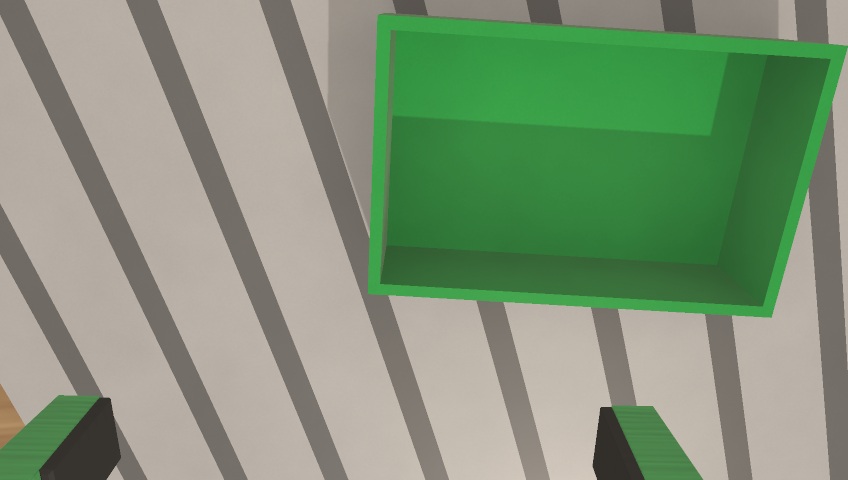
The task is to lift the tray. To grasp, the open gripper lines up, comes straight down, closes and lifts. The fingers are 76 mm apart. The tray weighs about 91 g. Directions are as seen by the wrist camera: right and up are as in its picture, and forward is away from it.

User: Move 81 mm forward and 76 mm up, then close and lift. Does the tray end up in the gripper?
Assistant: No

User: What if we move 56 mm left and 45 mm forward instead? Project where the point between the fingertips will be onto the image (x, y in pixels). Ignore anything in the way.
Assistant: [134, 372]
